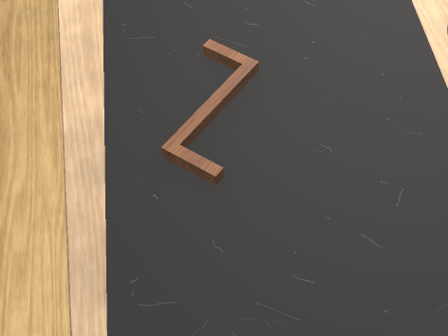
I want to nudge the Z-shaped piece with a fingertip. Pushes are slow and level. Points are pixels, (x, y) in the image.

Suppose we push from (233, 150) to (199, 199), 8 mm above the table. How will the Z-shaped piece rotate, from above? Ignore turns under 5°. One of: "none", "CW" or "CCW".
CW
